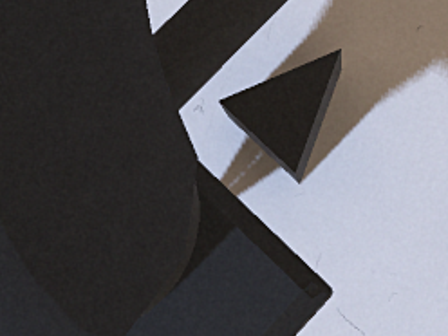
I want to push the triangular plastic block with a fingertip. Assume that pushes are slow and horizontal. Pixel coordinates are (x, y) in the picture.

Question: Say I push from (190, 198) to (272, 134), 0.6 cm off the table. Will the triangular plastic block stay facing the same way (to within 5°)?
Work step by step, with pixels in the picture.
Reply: In the picture, it goes mostly right.
The center of mass is at (287, 115). Projected to the push's height, it's at (289, 119).
The push's line passes through the center of mass.
Pushing right, through the center of mass, slides it with almost no turn.
Answer: Yes
